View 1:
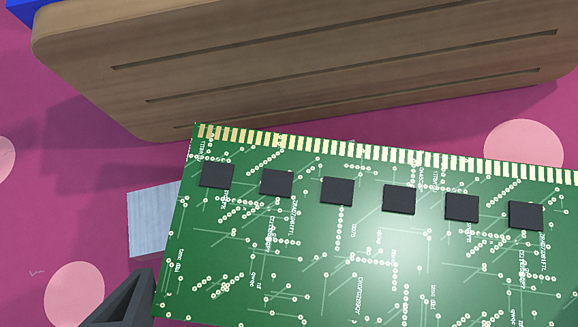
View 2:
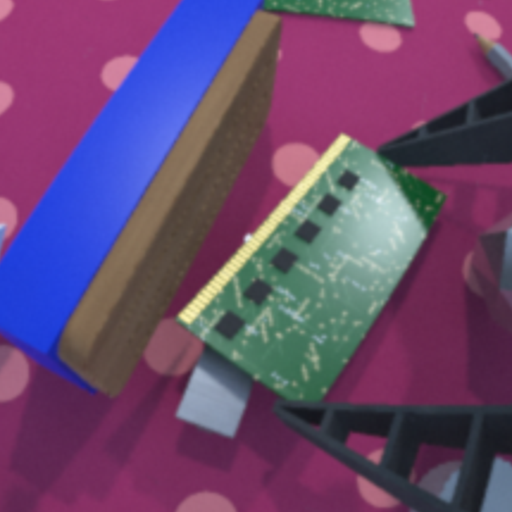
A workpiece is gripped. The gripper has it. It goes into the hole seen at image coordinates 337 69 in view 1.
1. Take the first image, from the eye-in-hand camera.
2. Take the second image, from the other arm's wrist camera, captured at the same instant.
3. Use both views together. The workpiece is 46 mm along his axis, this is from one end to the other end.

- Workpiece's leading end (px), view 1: (396, 148)
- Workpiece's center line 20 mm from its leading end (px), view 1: (390, 229)
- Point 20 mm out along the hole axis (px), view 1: (346, 146)
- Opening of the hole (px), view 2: (204, 207)
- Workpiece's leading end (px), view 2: (271, 214)
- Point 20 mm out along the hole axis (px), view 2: (264, 233)
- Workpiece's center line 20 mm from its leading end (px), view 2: (323, 247)
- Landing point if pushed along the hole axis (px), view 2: (219, 192)
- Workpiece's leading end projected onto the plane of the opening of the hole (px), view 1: (385, 80)

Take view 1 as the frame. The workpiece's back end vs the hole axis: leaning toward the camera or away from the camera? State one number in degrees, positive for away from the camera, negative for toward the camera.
-3

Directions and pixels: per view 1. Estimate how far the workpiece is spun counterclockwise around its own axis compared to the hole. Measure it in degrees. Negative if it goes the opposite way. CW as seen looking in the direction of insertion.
-12

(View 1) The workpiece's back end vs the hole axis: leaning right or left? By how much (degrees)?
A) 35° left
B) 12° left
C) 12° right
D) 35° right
B

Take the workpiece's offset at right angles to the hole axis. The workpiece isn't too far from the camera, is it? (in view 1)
Yes, it is.
